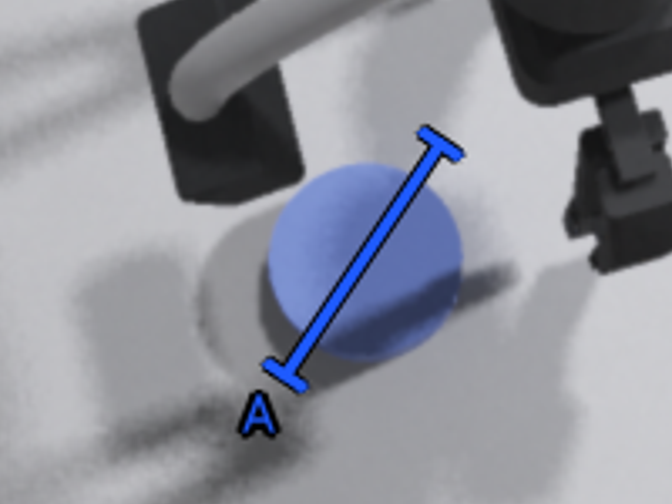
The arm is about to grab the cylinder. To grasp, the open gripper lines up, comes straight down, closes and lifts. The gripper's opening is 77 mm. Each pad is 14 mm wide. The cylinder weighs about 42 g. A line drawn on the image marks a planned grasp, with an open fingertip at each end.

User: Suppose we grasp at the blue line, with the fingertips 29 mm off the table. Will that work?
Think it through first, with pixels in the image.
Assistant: Open fingertips: [285, 375] and [440, 143]
Way in: clear.
Between the pads: nothing. They close 9 mm short of it.
Answer: No.
